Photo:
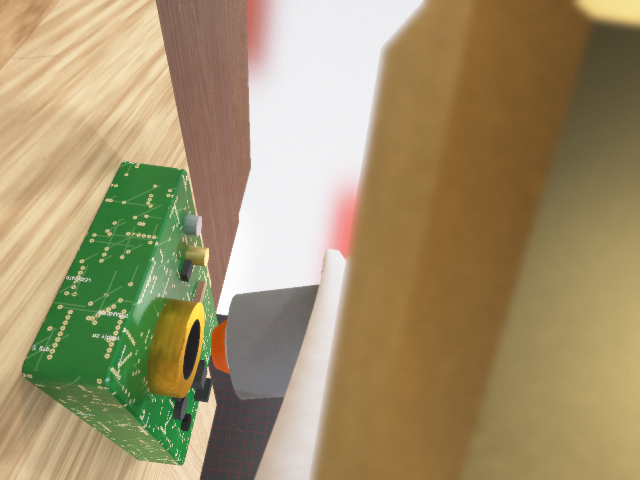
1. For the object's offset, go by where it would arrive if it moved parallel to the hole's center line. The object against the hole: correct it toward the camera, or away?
away

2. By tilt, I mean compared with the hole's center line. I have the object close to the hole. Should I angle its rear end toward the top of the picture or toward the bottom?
Bottom

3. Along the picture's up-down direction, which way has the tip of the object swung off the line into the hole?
Downward

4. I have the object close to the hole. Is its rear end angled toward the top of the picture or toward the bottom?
Top

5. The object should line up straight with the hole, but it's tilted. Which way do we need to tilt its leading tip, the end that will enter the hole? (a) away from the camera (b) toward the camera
b

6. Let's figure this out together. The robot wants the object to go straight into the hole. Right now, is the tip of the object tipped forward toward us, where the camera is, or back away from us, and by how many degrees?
Back away from us, 8 degrees.

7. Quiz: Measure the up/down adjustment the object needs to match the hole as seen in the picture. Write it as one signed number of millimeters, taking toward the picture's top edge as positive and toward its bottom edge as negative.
-1.2 mm

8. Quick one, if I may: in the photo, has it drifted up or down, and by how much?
Up, 1.2 mm

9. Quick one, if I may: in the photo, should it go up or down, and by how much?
Down, 1.2 mm
